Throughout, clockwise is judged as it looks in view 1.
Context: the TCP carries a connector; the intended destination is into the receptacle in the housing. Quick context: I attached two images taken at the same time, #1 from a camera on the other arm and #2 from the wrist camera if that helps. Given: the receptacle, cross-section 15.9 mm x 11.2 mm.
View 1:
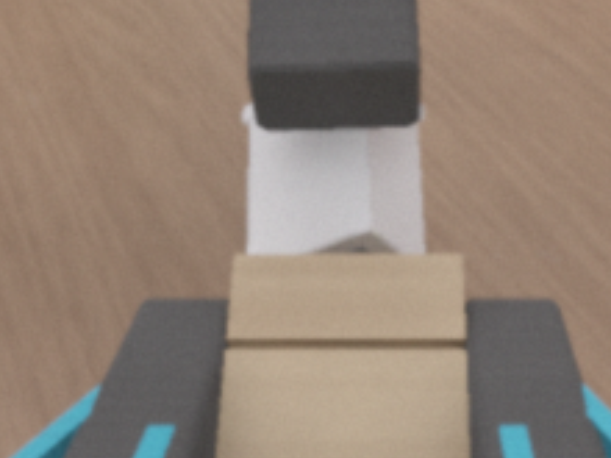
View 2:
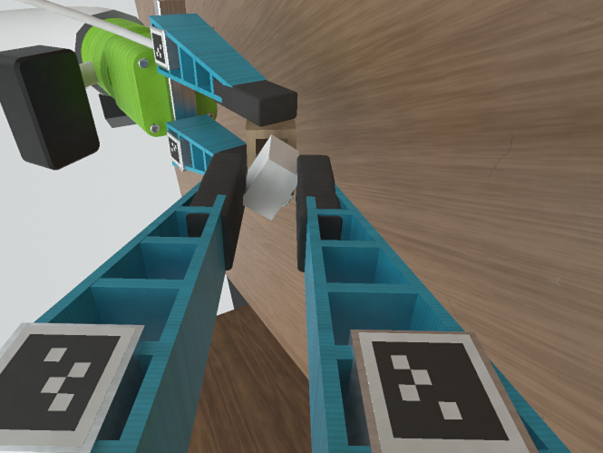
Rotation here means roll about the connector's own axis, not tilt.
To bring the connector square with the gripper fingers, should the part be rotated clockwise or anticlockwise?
clockwise

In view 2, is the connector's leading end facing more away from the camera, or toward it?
away

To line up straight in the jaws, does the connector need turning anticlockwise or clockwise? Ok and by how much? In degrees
clockwise, 31.7°
